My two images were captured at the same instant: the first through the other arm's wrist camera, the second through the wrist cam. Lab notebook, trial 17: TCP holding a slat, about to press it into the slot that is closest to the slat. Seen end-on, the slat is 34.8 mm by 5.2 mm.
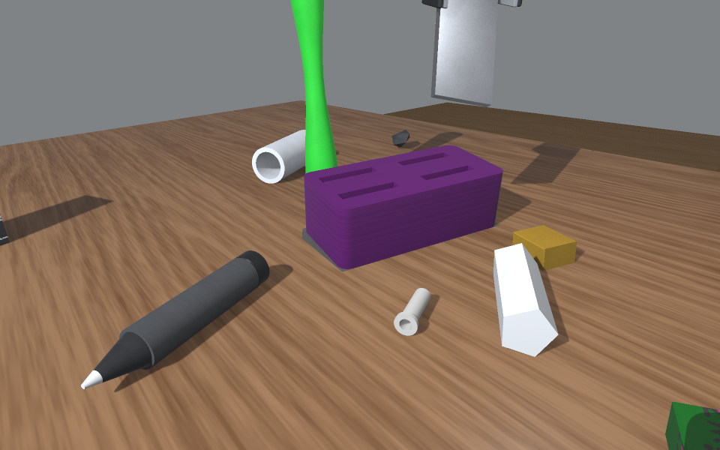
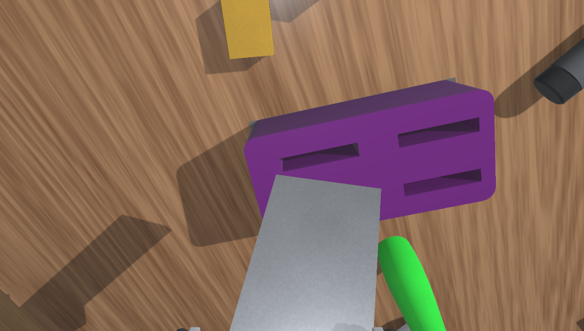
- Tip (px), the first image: (461, 101)
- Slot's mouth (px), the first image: (447, 172)
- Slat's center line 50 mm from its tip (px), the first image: (467, 12)
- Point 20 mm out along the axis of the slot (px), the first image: (451, 140)
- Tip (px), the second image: (327, 185)
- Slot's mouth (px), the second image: (319, 157)
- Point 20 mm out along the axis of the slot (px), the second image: (323, 173)
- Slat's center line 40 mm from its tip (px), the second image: (306, 304)
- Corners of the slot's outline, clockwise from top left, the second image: (279, 158), (357, 142), (359, 156), (282, 171)
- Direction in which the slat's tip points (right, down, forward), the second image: [0.20, -0.75, 0.63]
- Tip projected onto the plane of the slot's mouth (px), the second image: (316, 147)
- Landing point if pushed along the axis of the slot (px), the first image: (453, 175)

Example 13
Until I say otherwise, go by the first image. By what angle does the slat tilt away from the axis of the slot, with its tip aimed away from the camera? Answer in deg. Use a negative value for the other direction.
-32

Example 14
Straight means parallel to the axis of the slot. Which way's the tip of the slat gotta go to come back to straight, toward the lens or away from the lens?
Away

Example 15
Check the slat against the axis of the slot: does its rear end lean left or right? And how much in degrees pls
Left, 3 degrees

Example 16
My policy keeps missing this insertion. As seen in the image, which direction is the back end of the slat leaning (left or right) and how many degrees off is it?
Left, 3 degrees

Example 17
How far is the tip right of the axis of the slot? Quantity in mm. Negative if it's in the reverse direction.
3.4

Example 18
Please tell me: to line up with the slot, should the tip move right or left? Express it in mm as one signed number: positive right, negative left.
-3.4

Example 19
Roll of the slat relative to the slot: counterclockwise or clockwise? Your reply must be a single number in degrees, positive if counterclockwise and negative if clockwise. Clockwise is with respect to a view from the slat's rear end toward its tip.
-13

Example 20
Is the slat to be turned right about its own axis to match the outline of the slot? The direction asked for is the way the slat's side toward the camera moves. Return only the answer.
Yes

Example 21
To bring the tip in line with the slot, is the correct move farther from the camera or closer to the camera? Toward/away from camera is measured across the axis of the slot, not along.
Farther

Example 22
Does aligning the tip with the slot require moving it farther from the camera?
Yes

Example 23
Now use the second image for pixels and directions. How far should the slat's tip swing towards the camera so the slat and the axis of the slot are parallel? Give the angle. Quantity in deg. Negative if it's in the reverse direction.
-26

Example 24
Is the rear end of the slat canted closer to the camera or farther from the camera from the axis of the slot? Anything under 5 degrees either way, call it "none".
Farther
